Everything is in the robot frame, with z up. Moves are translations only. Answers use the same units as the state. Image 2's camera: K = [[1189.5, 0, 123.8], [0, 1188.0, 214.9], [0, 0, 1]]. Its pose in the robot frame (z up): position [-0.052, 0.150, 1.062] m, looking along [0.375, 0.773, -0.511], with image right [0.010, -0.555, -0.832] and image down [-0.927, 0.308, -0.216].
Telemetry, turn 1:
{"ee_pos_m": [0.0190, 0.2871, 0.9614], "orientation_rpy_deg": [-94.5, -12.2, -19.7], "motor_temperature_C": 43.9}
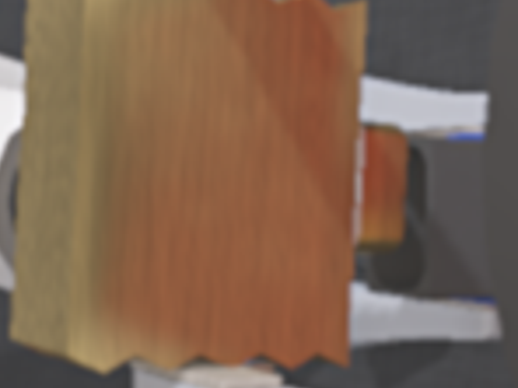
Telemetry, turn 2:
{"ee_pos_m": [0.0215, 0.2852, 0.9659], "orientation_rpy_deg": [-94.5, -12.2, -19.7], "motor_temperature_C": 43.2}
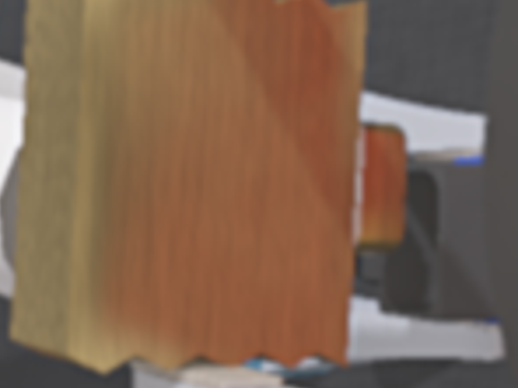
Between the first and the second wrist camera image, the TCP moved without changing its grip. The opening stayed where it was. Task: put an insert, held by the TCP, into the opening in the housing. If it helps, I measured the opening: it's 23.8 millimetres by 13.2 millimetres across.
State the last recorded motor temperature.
43.2 C
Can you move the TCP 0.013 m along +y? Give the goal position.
[0.0215, 0.2982, 0.9659]
